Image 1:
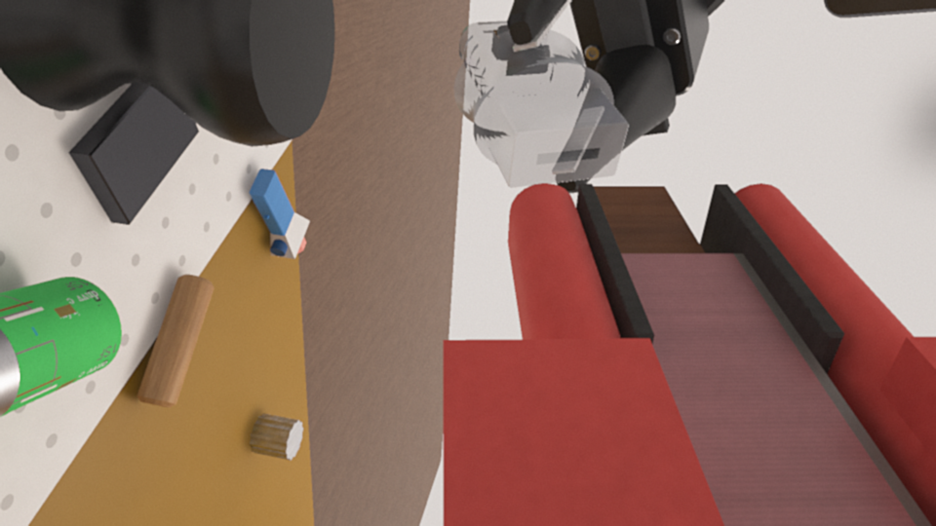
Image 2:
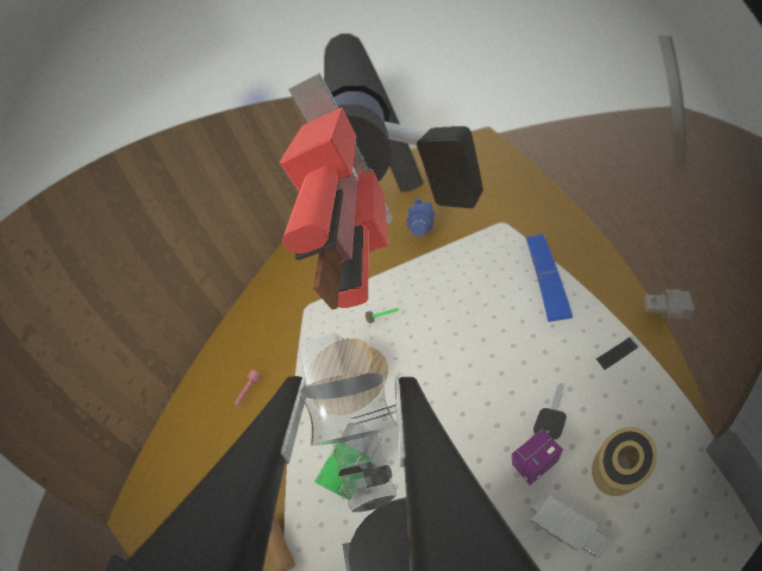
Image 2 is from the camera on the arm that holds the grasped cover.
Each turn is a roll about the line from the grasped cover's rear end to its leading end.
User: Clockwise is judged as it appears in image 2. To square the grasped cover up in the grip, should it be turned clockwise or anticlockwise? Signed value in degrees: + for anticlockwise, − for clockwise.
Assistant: -21
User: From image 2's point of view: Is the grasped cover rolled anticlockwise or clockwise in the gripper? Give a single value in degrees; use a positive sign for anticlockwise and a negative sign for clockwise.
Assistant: +21
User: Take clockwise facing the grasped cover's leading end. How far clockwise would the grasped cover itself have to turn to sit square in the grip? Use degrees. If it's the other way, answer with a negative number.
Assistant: -21
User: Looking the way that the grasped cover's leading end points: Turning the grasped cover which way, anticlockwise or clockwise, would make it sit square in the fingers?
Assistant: Clockwise
